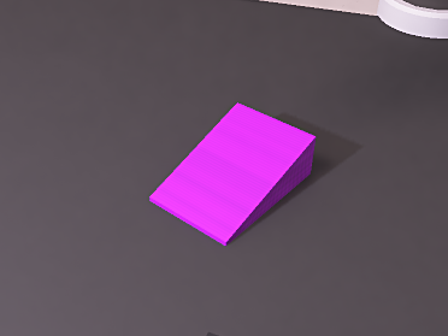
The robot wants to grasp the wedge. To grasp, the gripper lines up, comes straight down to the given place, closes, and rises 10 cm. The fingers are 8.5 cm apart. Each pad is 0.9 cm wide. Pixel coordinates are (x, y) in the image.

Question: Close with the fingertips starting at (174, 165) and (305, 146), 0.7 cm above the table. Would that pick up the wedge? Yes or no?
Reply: No
